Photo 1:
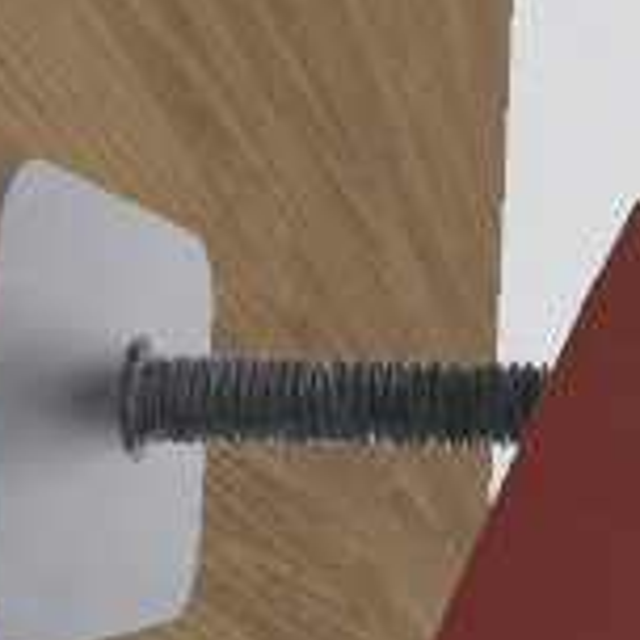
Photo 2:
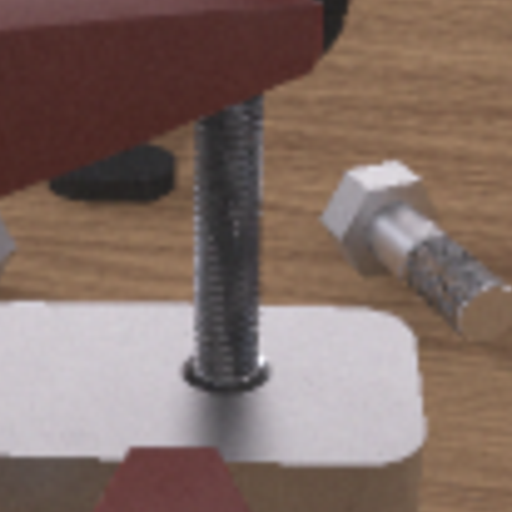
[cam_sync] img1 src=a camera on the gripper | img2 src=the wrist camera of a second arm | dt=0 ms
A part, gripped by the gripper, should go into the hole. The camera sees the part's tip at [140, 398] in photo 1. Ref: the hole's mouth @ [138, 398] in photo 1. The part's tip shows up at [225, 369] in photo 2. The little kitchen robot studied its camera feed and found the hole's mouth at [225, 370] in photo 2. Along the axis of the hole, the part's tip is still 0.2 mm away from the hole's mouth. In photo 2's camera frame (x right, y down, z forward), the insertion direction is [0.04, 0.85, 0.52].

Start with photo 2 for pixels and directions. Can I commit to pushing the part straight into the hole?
Yes. It's lined up and straight, so push it straight in.
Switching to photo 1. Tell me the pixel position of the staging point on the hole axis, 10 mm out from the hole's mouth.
[290, 400]
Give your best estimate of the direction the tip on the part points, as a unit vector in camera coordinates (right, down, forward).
[-1.00, -0.01, 0.08]
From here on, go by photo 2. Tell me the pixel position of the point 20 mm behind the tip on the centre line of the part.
[228, 164]
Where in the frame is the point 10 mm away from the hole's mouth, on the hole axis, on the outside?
[227, 271]
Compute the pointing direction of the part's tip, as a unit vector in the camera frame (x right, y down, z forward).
[0.04, 0.85, 0.52]
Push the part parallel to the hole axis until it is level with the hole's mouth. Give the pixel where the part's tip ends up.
[225, 370]
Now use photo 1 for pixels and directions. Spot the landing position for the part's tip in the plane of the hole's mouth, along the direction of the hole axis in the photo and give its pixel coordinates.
[138, 398]
